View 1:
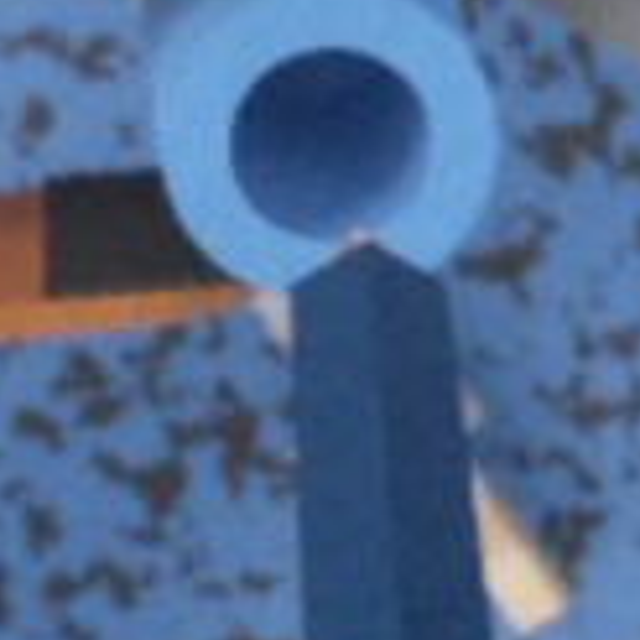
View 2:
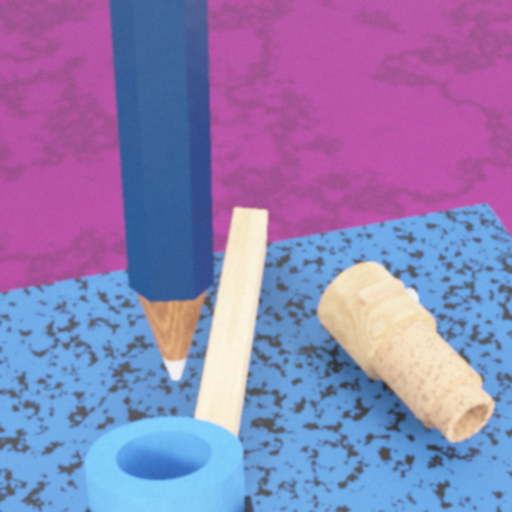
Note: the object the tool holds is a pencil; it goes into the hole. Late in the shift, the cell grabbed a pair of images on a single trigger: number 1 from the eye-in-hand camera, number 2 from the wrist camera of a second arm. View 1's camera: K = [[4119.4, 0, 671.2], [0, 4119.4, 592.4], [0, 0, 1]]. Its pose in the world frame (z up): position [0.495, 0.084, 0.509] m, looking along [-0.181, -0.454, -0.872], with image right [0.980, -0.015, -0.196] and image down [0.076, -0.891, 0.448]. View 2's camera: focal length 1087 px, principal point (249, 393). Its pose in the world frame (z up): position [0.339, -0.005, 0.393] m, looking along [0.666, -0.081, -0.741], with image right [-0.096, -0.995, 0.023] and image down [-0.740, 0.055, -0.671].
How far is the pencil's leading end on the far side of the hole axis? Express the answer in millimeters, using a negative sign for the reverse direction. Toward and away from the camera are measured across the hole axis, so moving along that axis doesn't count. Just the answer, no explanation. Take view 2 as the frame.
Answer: 0.7

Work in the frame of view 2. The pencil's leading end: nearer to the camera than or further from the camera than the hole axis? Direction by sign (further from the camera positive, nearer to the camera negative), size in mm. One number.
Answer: 0.7

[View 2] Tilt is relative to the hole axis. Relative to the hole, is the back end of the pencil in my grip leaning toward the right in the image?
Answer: Yes

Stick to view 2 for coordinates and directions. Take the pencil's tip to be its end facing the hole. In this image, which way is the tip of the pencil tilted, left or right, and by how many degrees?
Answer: Left, 2 degrees

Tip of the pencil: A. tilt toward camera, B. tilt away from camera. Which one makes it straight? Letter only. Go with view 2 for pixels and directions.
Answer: A

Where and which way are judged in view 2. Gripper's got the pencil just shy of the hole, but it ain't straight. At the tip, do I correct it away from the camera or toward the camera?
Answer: Toward
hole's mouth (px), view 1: (330, 145)
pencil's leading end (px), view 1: (361, 239)
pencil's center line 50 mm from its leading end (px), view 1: (395, 632)
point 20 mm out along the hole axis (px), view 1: (361, 260)
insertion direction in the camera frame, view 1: [-0.16, -0.42, 0.89]
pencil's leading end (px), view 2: (175, 377)
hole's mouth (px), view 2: (163, 454)
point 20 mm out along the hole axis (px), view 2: (151, 311)
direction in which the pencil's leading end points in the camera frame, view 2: [0.00, 0.86, 0.51]
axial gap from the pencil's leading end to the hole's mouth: 10.5 mm
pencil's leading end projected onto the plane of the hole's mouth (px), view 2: (181, 450)
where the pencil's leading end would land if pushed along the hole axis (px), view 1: (344, 180)
